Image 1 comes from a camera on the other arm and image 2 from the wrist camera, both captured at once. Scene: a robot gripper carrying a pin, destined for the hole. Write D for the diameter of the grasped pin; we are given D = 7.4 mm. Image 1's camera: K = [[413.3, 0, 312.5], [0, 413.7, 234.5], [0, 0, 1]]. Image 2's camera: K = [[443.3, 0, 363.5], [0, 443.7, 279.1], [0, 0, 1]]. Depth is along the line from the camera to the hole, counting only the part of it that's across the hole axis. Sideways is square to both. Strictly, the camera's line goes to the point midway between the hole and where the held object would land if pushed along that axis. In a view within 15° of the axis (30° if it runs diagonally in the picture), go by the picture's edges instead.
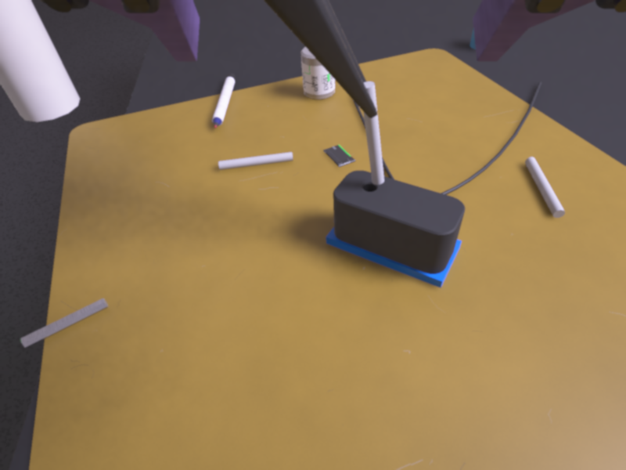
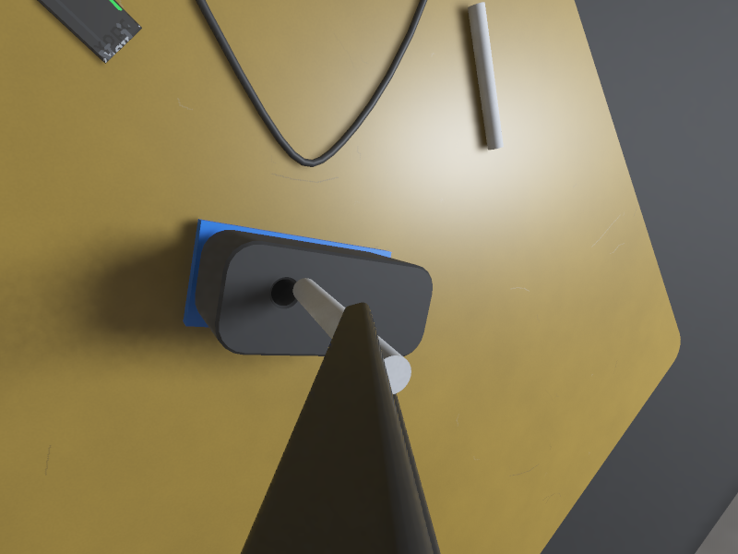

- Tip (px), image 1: (378, 180)
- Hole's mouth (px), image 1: (369, 186)
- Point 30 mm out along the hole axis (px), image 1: (371, 146)
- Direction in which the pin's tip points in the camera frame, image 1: [0.20, 0.71, 0.68]
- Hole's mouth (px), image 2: (285, 293)
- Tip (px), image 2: (305, 290)
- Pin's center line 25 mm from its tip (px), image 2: (329, 313)
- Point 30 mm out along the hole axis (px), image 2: (326, 319)
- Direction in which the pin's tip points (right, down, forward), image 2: [-0.37, -0.22, 0.90]
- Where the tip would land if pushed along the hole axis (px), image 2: (299, 287)
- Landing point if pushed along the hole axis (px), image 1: (377, 186)
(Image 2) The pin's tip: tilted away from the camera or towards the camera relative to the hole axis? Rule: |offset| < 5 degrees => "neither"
Away
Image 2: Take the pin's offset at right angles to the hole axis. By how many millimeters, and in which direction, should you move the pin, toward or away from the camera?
3 mm toward the camera
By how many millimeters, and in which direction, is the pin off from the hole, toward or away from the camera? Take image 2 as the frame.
3 mm away from the camera
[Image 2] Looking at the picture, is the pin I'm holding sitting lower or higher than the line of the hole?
higher
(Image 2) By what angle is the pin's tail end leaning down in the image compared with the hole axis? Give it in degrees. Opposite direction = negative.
5.4
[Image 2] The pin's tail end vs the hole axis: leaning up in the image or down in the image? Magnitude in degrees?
5.4 degrees down
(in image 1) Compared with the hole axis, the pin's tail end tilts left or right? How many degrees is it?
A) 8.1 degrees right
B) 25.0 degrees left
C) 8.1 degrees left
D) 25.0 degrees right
C
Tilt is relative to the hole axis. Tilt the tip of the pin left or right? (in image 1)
Left
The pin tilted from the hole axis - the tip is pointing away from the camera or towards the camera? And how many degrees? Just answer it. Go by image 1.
0.6 degrees towards
